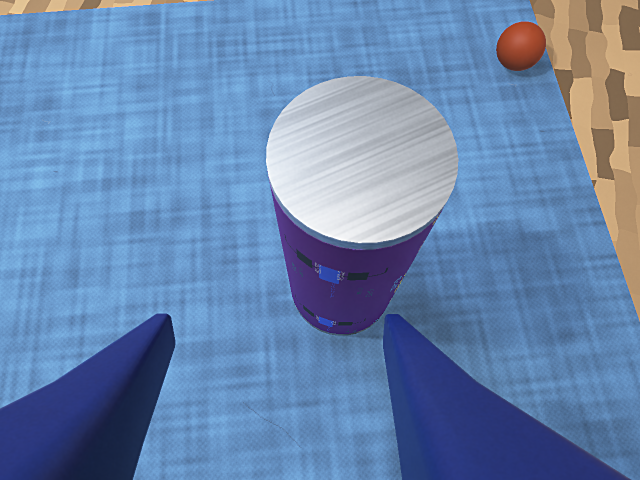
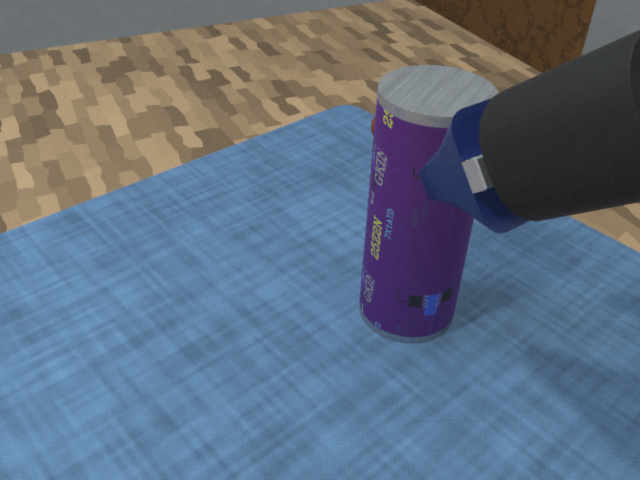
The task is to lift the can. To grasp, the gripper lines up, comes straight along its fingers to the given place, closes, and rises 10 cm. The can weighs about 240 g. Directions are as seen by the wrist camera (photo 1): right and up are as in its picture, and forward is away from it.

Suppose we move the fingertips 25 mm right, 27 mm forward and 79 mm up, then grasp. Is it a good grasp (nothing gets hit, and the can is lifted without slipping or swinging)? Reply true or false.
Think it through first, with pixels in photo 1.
Open fingertips: [281, 56] and [452, 56]
Their height above the table: 131 mm
Way in: clear.
The fingers overlap it by 10 mm from their tips.
They meet a corner or a slope.
That's too steep for friction to hold.
Answer: false
